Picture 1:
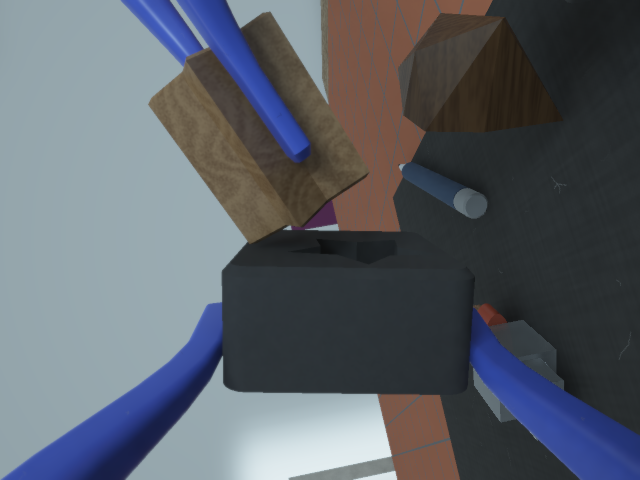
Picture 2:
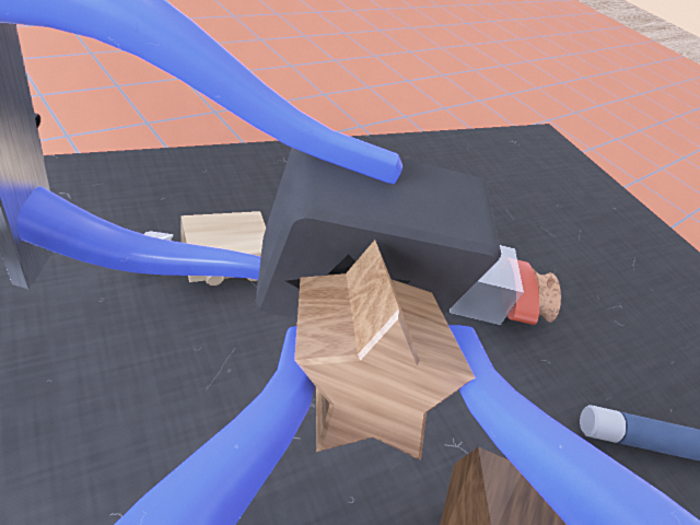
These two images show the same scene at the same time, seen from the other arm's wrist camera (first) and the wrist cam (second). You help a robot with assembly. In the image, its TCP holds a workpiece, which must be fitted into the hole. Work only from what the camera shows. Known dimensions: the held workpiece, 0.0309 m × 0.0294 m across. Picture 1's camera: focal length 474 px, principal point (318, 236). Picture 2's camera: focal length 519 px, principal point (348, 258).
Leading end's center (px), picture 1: (311, 205)
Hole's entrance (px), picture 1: (360, 248)
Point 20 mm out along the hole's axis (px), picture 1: (363, 159)
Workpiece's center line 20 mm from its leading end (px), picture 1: (260, 128)
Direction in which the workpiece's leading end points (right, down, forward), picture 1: [0.55, 0.80, 0.25]
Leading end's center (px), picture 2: (363, 303)
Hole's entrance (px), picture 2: (348, 291)
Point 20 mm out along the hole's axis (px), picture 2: (347, 362)
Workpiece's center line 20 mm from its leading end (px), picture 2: (371, 346)
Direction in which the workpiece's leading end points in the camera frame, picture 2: [-0.06, -0.35, 0.94]
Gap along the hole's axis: 10 mm
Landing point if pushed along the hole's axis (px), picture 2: (362, 269)
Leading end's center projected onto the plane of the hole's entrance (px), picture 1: (311, 247)
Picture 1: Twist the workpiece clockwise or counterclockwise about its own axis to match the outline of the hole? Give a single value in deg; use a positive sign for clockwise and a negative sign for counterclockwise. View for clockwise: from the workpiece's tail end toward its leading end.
-9
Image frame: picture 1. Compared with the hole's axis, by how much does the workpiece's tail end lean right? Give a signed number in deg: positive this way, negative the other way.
-34
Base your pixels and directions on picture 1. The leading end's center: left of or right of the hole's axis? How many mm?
Left, 11 mm
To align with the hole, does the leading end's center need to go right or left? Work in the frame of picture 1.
Right
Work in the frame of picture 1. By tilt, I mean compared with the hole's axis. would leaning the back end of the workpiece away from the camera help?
yes
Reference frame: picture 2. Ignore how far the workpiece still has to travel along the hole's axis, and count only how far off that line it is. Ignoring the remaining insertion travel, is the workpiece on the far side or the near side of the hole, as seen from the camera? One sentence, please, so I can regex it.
It is on the near side.
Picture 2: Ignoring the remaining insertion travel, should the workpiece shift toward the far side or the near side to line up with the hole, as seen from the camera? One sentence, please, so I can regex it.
It should shift toward the far side.
